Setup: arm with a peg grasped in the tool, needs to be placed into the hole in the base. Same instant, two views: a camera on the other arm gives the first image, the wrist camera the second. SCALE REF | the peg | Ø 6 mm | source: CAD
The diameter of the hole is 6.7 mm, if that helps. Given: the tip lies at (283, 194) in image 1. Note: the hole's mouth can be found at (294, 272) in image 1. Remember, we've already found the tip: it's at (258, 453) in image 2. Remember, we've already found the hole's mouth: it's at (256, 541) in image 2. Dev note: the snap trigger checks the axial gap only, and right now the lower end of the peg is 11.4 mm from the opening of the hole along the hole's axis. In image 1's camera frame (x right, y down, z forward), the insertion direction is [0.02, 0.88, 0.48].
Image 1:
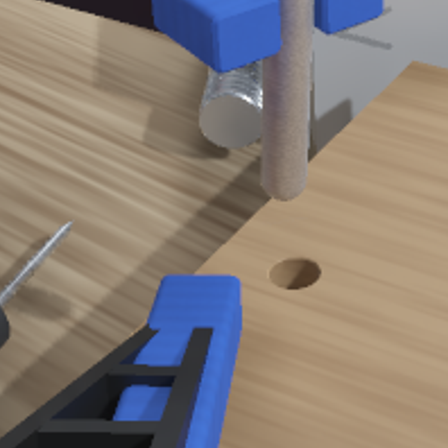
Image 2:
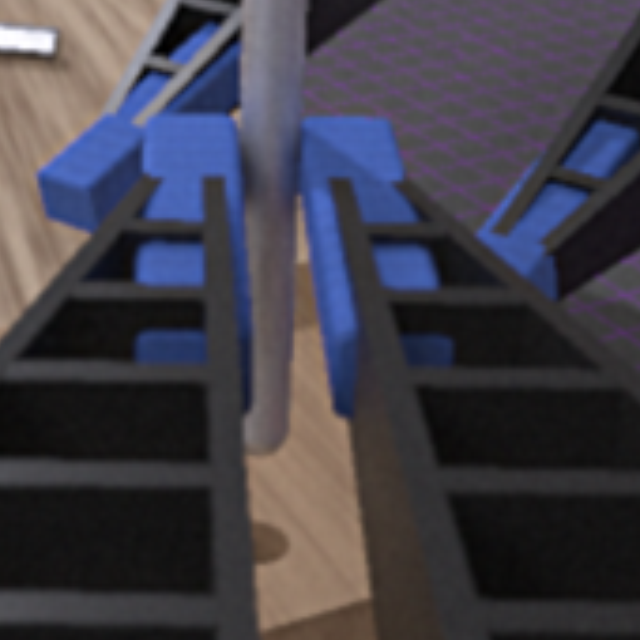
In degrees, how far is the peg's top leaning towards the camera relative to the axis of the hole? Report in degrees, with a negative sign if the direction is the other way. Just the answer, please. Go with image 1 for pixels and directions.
7.1

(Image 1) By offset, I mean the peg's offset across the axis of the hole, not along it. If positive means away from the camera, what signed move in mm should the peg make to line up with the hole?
-1.6 mm

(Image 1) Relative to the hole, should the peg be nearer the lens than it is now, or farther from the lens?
Nearer

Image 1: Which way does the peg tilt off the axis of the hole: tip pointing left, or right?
Left

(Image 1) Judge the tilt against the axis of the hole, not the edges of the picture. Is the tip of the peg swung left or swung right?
It's swung left.
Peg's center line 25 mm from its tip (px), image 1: (287, 37)
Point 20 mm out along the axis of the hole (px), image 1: (288, 145)
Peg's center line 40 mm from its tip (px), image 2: (272, 56)
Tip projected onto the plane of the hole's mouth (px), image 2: (256, 553)
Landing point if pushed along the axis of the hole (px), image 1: (286, 265)

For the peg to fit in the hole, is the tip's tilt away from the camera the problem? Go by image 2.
No

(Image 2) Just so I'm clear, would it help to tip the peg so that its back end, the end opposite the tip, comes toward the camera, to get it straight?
Yes
